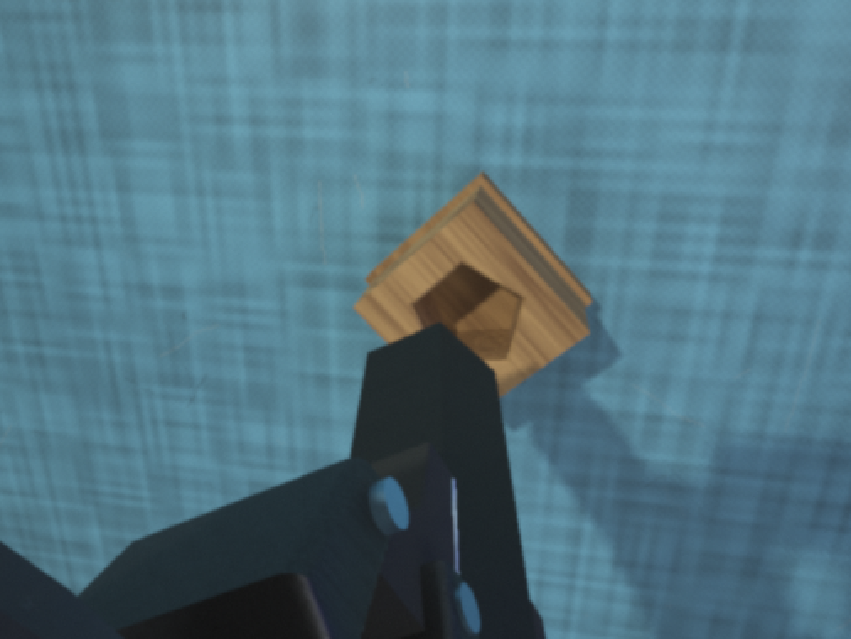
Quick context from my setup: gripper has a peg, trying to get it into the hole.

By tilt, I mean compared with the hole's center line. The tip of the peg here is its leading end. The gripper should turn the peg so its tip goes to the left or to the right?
So the tip goes to the right.
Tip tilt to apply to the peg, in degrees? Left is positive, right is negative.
-10°
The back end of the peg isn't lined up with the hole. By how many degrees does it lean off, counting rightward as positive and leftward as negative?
+10°
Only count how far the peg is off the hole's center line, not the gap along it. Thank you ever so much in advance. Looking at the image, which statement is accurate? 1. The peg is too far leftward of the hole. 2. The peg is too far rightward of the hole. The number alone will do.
1
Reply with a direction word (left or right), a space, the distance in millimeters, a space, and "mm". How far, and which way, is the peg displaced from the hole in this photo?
left 5.4 mm
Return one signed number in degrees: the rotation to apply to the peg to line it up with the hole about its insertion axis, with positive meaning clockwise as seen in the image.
-17
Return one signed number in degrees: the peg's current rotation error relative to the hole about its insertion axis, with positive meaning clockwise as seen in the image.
17
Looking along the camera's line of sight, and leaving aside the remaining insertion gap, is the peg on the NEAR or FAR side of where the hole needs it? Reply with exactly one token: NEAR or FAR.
NEAR
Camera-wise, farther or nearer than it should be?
Nearer
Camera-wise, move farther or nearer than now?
Farther
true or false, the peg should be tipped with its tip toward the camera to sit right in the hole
false
